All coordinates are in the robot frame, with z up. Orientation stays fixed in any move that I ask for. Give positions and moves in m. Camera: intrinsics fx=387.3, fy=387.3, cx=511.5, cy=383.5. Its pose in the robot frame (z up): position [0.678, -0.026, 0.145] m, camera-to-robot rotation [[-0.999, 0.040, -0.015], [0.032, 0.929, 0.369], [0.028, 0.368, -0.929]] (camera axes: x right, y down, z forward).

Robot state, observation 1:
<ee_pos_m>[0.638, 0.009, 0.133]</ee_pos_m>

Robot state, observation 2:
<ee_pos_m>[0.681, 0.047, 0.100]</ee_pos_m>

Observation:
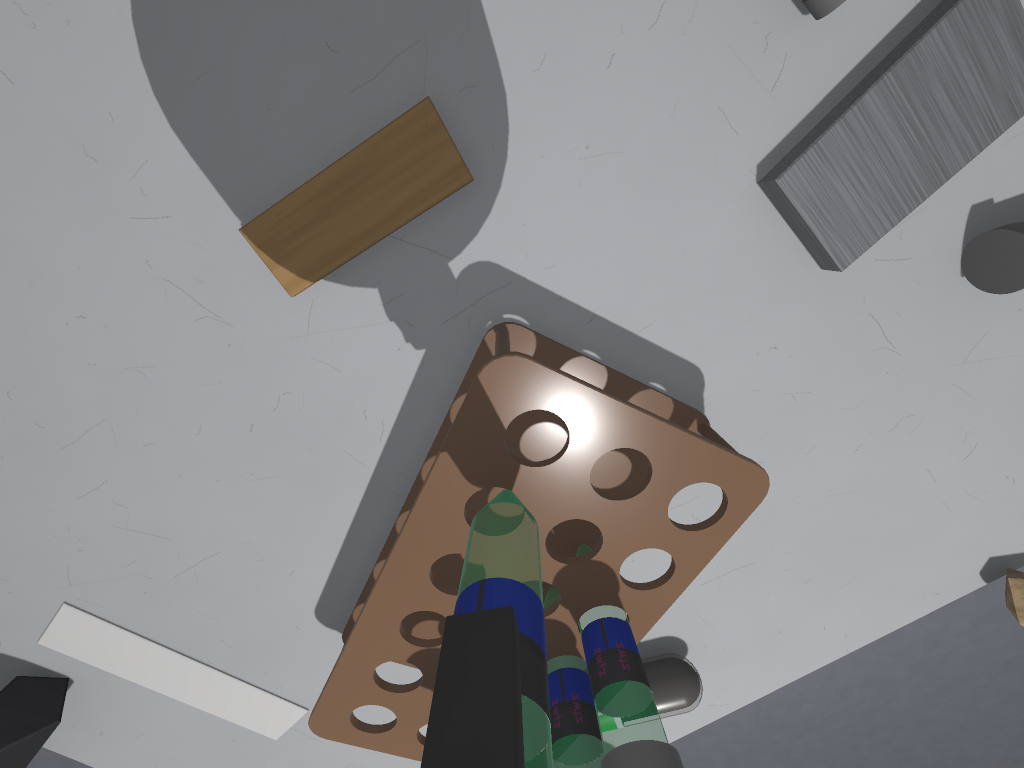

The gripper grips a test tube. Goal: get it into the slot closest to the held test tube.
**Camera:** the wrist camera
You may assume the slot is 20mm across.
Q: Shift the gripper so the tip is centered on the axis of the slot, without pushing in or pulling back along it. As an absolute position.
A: [0.685, 0.055, 0.100]
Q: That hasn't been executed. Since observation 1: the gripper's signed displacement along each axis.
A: [0.043, 0.038, -0.033]
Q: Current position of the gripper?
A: [0.681, 0.047, 0.100]
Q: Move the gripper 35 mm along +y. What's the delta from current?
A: [0.000, 0.035, 0.000]
